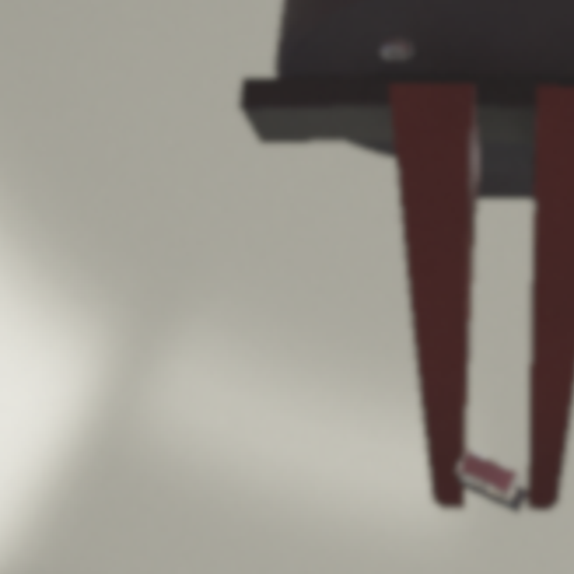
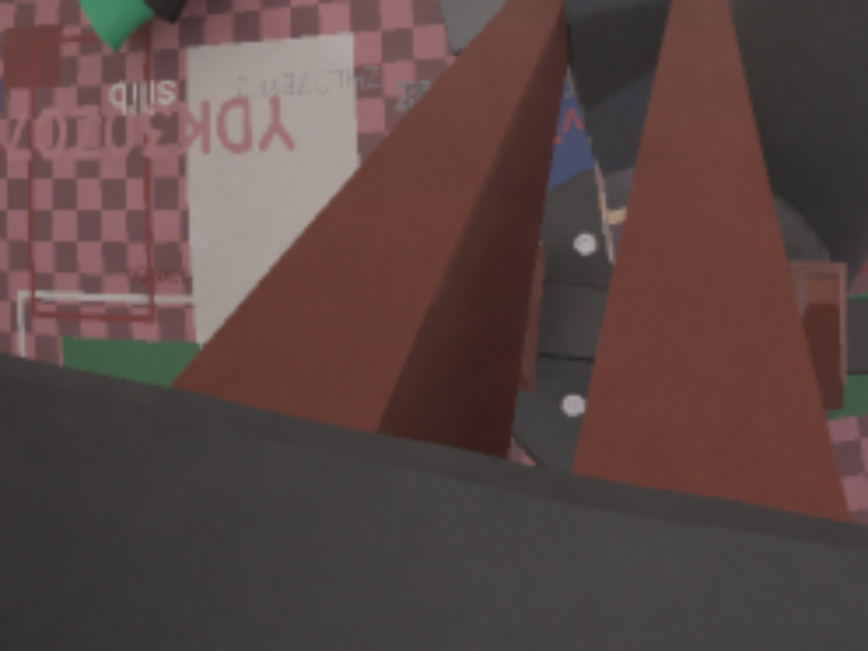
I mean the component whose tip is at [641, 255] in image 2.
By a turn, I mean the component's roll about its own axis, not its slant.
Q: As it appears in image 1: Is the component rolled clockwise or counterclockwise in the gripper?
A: clockwise

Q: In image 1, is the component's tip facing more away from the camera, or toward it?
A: toward

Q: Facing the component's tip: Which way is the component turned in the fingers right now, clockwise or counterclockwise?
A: clockwise

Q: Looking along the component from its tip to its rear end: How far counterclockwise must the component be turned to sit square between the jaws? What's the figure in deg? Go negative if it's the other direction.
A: 24
